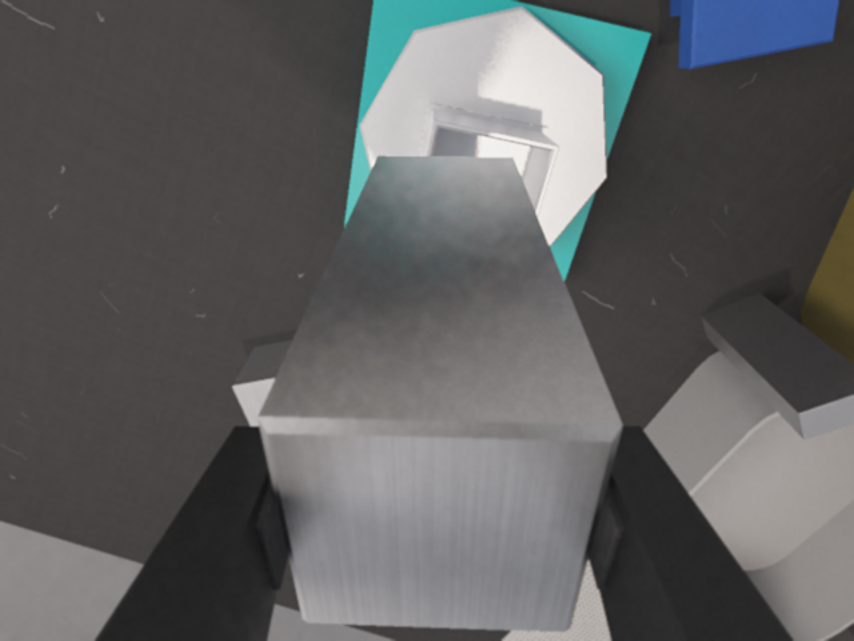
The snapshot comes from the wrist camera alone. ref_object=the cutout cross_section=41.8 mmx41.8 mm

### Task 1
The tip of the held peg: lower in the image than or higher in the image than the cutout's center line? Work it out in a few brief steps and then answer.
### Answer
Leading end at [444, 219], cutout at [481, 196]
Gap along the axis ≈ 41.8 mm
Pushed straight in, it lands at [440, 186]
Its miss has a component of 10.6 px toward the top of the picture
Scale that way ≈ 2.67 px/mm
Offset = 10.6 / 2.67 = 4.0 mm
=> Higher
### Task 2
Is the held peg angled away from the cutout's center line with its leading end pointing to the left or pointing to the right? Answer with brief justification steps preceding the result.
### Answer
Leading end at [444, 219]
50 mm back along its center line: [442, 300]
If it were straight, that would be at [450, 288]
The difference has a component of 8.2 px to the left
At about 4.54 px/mm, that's 8.2 / 4.54 = 1.8 mm
Its back end leans asin(1.8 / 50) = 2° that way, so its leading end points to the right
=> Right
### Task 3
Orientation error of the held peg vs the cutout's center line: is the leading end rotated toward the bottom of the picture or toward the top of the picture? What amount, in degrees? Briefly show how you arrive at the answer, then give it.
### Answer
Leading end at [444, 219]
50 mm back along its center line: [442, 300]
If it were straight, that would be at [450, 288]
The difference has a component of 12.2 px toward the bottom of the picture
At about 4.12 px/mm, that's 12.2 / 4.12 = 3.0 mm
Its back end leans asin(3.0 / 50) = 3° that way, so its leading end points toward the top of the picture
=> 3° up
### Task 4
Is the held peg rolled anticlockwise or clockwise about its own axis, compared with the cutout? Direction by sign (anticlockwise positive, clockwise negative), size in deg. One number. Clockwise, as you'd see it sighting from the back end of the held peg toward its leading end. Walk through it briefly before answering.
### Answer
Across its leading end, its midline runs from [385, 218] to [503, 220]
Matched to the cutout, that would run from [385, 207] to [501, 231]
So it's rolled about 11° anticlockwise
=> 11
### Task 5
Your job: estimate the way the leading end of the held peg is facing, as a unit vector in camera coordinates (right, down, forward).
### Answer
[0.04, -0.52, 0.85]
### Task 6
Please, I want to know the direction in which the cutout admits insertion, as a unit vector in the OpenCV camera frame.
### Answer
[0.00, -0.47, 0.88]
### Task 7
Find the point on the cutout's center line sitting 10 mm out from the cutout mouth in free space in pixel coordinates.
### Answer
[484, 203]
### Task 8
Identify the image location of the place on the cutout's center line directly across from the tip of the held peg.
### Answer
[494, 232]
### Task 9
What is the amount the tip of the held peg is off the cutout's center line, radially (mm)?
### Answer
15.9
